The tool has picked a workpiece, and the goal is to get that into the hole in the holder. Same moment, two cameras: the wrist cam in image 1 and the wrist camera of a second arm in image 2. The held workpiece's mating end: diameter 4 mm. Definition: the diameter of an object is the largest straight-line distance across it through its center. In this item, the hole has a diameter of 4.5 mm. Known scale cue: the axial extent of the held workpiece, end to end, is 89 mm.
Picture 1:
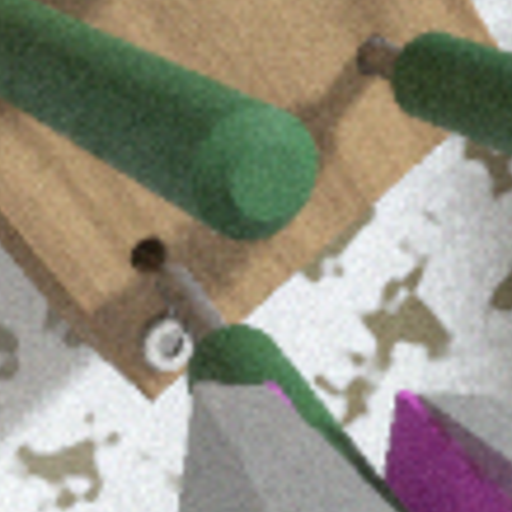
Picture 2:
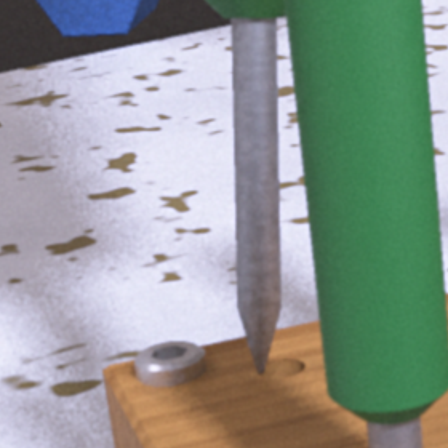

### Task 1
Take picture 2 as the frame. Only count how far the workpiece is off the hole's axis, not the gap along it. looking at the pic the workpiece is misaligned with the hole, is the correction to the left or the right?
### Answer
to the right

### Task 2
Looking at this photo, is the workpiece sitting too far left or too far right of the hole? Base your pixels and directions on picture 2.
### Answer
It's sitting too far left.

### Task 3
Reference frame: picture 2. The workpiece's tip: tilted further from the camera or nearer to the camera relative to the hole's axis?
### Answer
nearer

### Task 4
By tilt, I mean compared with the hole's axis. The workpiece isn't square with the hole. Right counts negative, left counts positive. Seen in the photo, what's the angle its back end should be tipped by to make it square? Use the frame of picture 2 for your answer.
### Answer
6°

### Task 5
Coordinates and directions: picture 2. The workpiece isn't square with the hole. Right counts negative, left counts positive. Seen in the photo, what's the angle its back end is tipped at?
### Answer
-6°
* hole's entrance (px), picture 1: (149, 255)
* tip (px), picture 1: (163, 266)
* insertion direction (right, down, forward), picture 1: [-0.35, -0.33, 0.88]
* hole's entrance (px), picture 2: (281, 368)
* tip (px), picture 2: (260, 372)
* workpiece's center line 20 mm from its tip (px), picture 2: (256, 154)
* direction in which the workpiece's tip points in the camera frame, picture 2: [-0.01, 0.99, 0.17]
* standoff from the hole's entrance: 0.2 mm
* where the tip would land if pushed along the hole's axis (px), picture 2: (260, 375)
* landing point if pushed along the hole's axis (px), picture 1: (162, 266)

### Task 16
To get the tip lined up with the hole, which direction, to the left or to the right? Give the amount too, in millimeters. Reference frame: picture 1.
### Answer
left, 1.6 mm

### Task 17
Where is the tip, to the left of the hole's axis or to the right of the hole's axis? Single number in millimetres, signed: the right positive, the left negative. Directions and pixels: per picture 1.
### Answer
1.6
